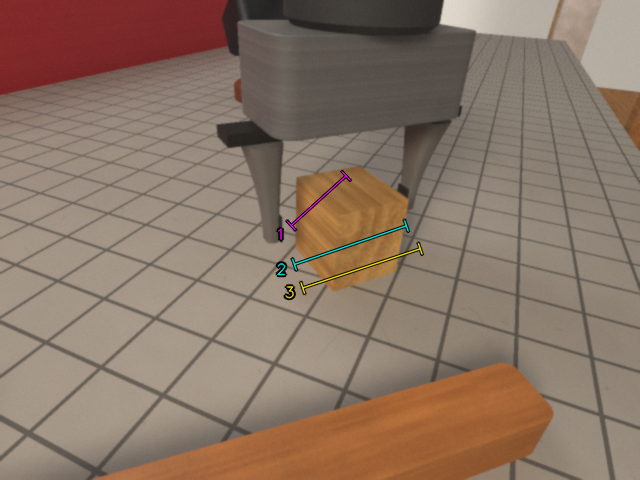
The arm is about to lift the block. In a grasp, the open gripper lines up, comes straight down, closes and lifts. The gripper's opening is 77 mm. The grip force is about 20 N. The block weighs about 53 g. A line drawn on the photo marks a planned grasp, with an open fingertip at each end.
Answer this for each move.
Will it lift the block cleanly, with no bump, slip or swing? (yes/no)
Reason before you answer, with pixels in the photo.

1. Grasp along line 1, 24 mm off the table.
Open fingertips: [291, 225] and [346, 175]
Way in: clear.
The fingers overlap it by 23 mm from their tips.
They meet a corner or a slope.
That's too steep for friction to hold.
Answer: no
